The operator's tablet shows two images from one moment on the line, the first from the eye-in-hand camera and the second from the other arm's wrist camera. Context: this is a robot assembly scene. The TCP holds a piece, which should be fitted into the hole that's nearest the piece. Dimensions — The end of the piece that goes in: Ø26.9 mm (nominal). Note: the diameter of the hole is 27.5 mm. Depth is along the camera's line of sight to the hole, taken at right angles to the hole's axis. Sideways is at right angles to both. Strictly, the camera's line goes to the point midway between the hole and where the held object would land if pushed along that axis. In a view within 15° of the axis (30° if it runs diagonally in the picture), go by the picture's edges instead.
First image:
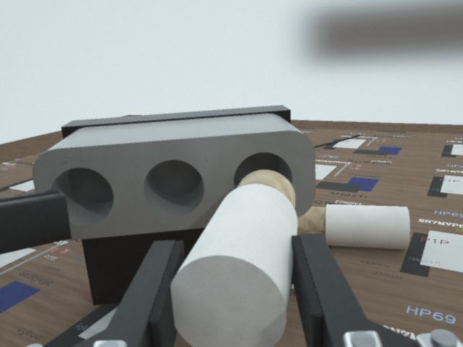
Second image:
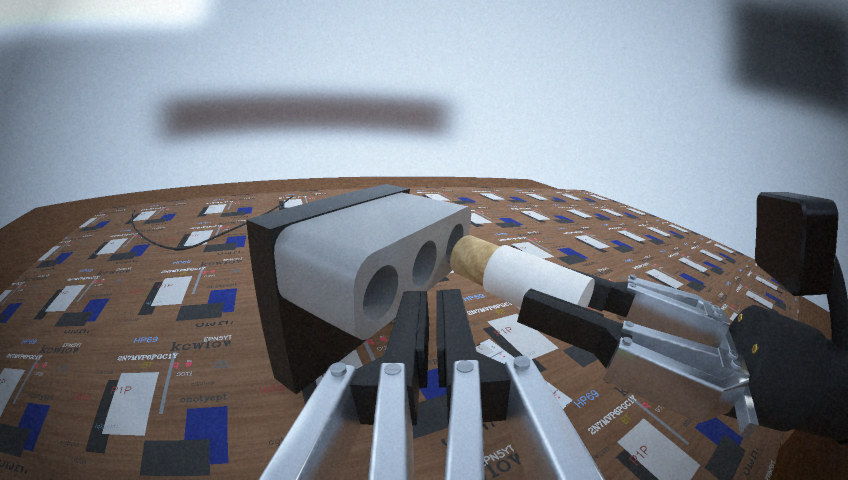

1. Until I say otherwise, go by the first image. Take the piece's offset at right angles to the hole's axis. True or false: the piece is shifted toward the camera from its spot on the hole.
False

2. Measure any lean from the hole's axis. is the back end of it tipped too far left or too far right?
left
